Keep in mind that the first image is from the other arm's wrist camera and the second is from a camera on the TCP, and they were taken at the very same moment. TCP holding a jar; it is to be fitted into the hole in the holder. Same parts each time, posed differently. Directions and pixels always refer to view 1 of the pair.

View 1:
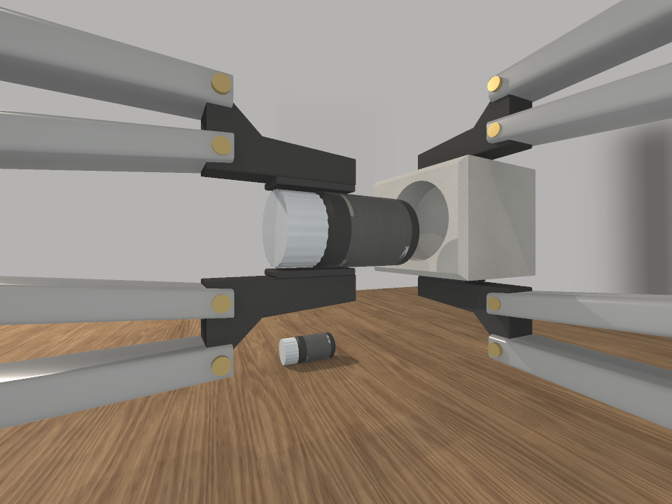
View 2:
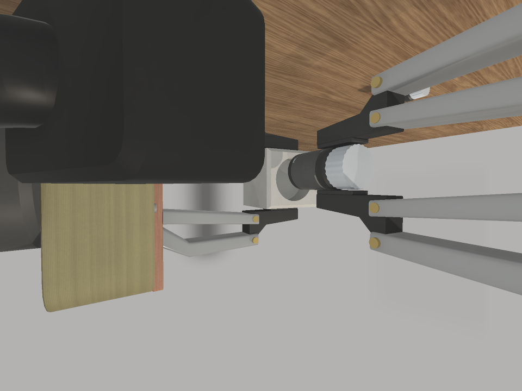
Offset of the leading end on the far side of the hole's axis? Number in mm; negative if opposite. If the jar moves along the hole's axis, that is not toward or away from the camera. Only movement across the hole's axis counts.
-2.4
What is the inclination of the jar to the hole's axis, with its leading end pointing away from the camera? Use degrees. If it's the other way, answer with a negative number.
1
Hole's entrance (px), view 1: [416, 221]

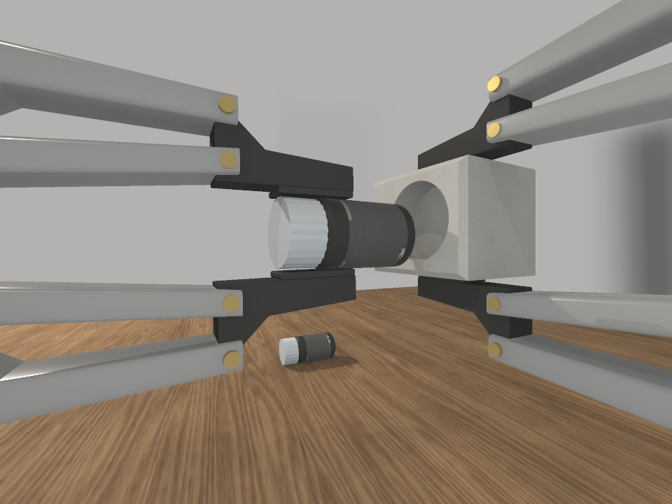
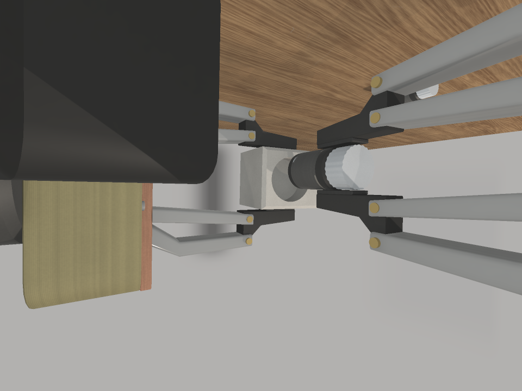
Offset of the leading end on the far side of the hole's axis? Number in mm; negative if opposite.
2.8
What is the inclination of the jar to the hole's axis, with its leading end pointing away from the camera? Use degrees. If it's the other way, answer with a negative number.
-1
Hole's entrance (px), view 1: [416, 221]

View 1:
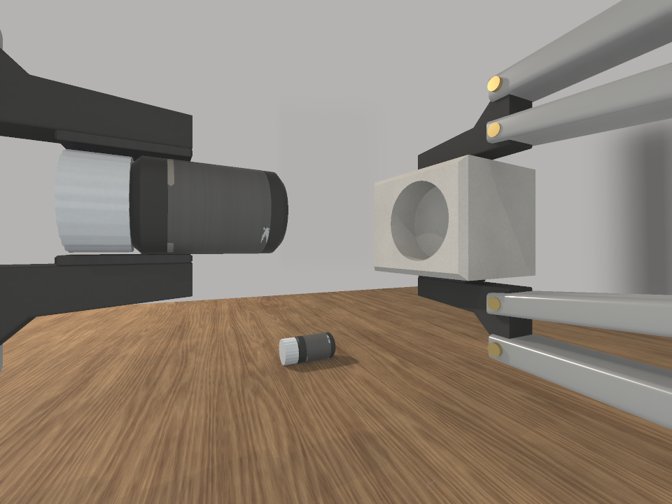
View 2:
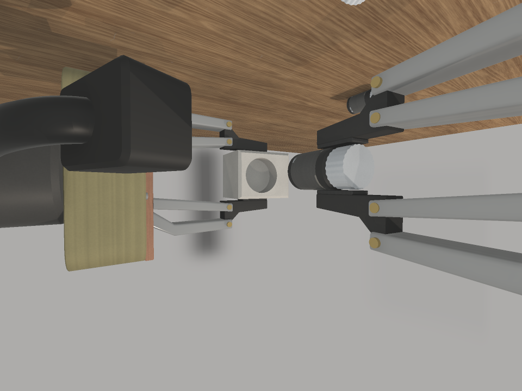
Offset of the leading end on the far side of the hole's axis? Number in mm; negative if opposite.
0.0
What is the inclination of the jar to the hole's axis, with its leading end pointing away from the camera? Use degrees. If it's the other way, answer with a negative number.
0
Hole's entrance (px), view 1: [416, 221]

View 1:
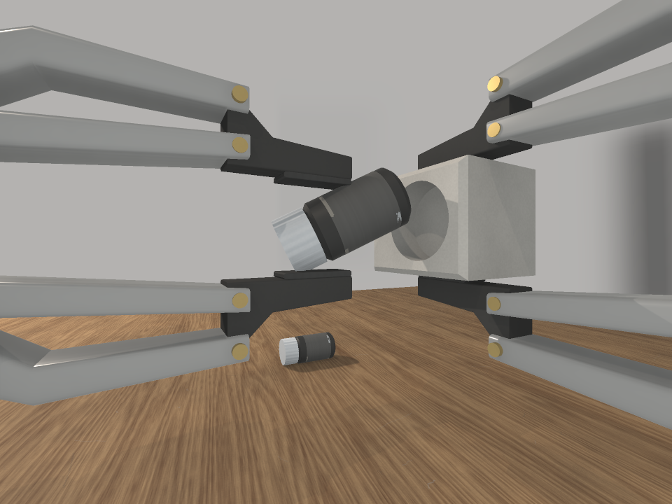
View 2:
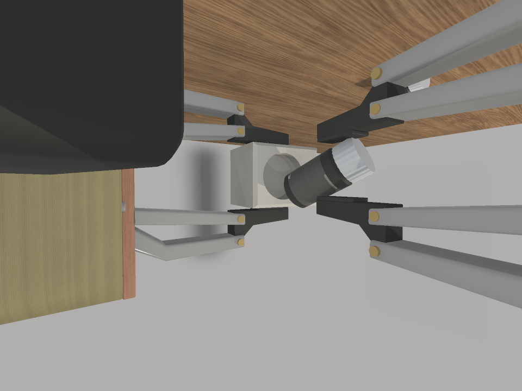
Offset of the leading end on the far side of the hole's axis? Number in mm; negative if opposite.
5.4
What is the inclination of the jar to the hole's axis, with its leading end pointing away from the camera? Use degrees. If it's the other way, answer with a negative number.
-18
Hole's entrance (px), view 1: [416, 221]

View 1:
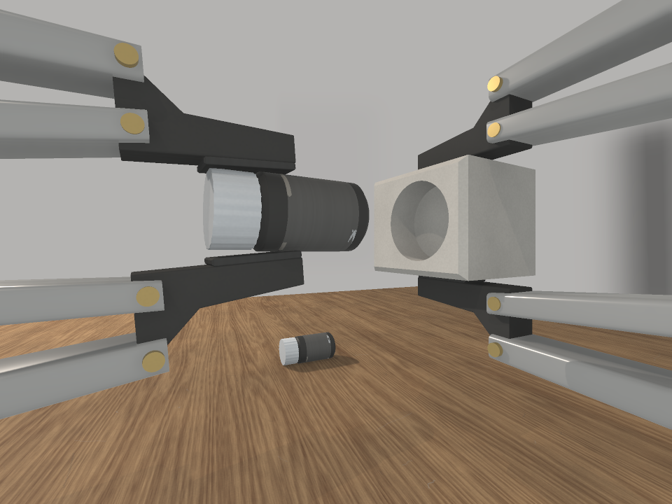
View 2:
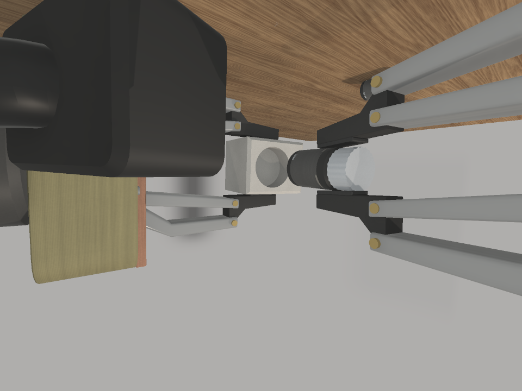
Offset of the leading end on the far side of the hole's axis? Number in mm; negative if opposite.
3.2
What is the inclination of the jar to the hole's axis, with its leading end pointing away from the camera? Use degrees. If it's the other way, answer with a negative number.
0
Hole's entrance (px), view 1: [416, 221]

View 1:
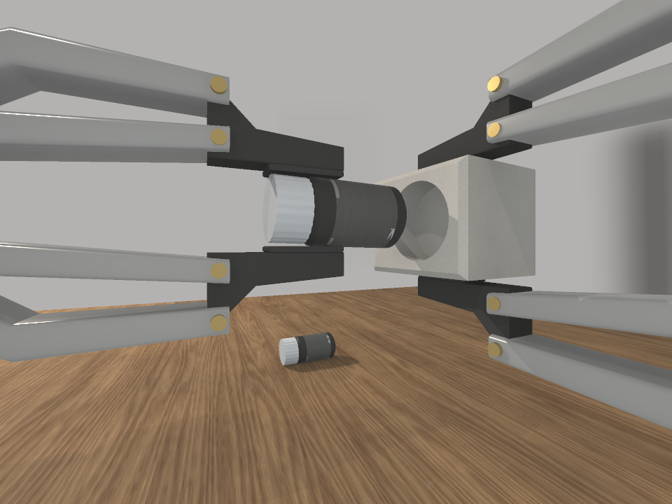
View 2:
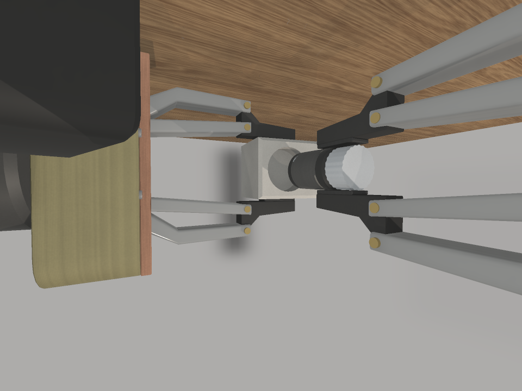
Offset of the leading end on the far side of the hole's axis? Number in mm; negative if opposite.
5.7
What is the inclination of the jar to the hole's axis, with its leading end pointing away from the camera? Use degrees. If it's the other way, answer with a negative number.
-6
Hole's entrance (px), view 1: [416, 221]
